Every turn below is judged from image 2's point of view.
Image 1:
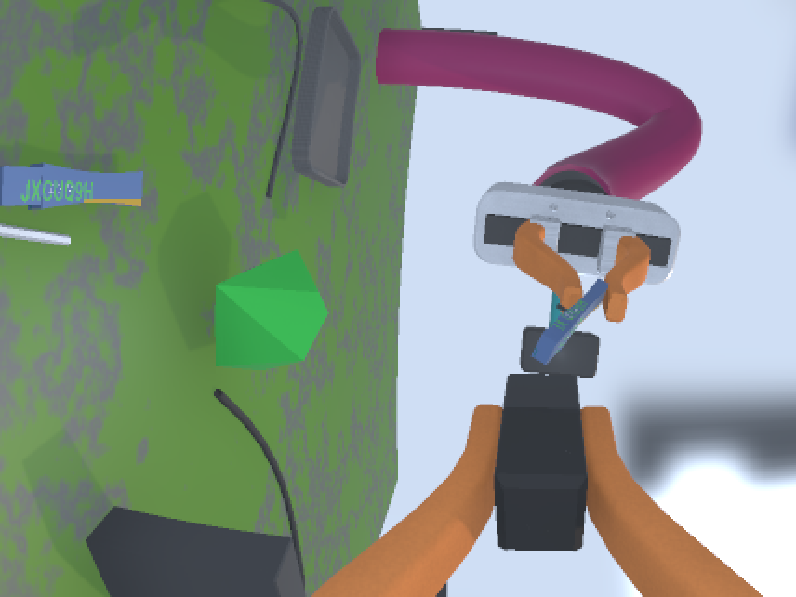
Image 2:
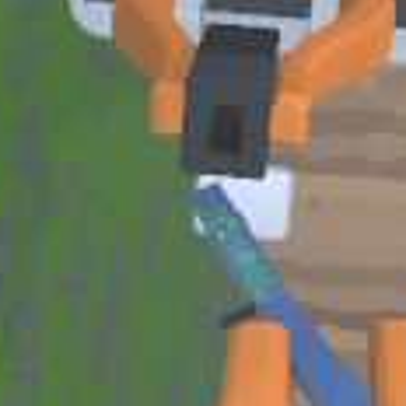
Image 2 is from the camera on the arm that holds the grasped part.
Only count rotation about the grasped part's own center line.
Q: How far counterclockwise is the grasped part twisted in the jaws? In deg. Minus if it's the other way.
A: 17.7
